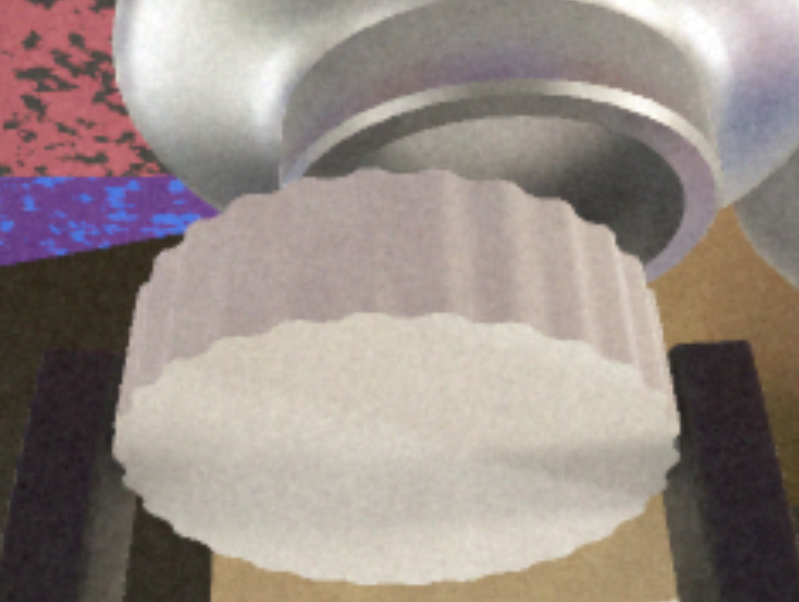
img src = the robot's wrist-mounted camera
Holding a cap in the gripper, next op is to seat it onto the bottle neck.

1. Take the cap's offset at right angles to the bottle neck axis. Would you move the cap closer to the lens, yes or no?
Yes
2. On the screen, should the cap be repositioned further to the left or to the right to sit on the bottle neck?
It should be repositioned further to the right.
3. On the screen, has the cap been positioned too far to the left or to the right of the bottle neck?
It has been positioned too far to the left.
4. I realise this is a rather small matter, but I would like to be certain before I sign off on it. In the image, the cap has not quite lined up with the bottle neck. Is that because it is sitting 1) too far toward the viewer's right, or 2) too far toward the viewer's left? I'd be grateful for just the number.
2
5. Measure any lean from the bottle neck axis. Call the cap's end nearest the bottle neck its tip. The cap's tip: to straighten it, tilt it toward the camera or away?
Toward, by 10°.
